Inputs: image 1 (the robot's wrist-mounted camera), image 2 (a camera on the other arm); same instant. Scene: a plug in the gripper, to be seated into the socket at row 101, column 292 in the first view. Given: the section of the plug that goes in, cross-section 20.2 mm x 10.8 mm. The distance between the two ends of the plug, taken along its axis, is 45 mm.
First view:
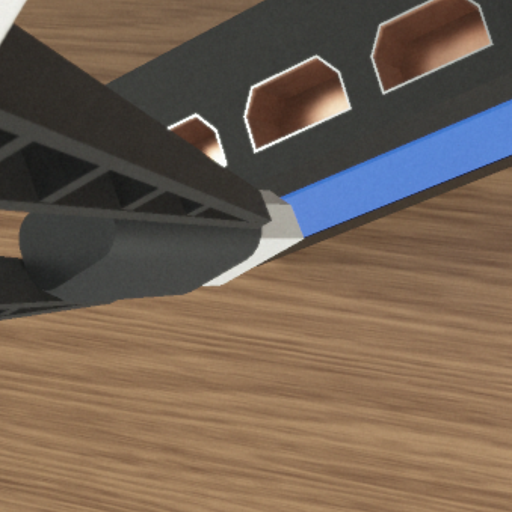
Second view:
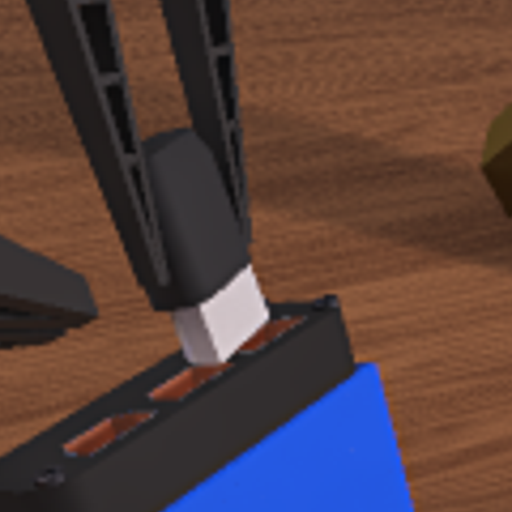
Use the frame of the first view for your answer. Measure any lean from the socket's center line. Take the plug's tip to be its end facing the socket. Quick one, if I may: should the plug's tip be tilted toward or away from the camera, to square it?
Away
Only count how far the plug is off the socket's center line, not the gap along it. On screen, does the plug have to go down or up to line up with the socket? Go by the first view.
Up
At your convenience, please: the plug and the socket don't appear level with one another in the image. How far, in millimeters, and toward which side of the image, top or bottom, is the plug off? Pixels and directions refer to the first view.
Toward the bottom, 25.7 mm
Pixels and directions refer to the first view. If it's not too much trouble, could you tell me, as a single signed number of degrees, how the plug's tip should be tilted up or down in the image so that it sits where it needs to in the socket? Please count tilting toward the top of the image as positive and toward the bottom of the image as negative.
-4°
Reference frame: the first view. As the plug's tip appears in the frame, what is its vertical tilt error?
Tip tilted up
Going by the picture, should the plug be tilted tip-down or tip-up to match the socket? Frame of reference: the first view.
tip-down
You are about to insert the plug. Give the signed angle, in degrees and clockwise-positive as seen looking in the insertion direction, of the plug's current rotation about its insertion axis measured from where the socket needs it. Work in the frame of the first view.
-5°
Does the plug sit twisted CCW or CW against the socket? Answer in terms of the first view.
It sits twisted 5° CCW.
